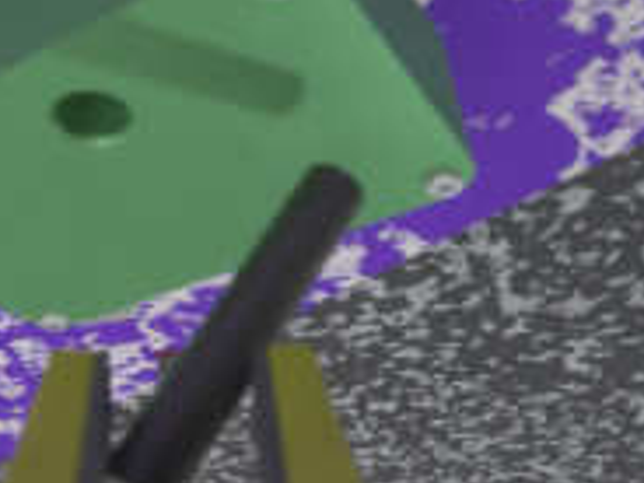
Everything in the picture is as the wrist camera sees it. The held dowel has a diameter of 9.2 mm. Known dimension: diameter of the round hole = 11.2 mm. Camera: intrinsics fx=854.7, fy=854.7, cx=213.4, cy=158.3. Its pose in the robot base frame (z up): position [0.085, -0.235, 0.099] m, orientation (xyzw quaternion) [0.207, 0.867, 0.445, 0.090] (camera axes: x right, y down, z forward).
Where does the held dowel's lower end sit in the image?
(334, 186)
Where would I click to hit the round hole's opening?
(91, 119)
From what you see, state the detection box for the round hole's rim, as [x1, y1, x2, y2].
[52, 94, 131, 143]
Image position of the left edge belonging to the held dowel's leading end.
(305, 172)
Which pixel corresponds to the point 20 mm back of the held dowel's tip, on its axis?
(262, 297)
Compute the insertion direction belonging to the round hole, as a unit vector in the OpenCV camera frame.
[-0.03, -0.81, 0.59]
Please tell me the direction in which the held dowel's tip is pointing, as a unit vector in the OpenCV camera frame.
[0.53, -0.68, 0.51]
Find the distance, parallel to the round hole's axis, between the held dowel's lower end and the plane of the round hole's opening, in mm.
11.1 mm
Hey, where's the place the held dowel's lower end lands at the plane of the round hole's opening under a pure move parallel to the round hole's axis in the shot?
(326, 123)
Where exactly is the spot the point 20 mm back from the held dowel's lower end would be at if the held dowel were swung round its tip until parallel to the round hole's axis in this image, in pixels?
(352, 320)
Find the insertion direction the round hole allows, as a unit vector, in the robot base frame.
[0.00, 0.00, -1.00]
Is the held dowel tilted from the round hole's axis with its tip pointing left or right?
Right
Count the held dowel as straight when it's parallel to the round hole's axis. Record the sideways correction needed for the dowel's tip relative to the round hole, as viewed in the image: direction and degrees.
Left, 33°
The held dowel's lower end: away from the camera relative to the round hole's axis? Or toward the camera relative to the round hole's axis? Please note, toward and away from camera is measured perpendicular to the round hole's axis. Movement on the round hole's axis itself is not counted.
Away
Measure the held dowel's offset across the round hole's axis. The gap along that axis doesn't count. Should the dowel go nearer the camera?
Yes
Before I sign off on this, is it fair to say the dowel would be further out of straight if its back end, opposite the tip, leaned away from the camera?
No
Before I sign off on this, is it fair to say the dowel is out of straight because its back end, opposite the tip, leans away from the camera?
No
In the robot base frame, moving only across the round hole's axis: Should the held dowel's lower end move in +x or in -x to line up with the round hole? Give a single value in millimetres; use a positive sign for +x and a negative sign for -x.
29.5
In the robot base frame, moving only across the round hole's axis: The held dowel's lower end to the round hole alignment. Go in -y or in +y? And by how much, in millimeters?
16.6 mm -y
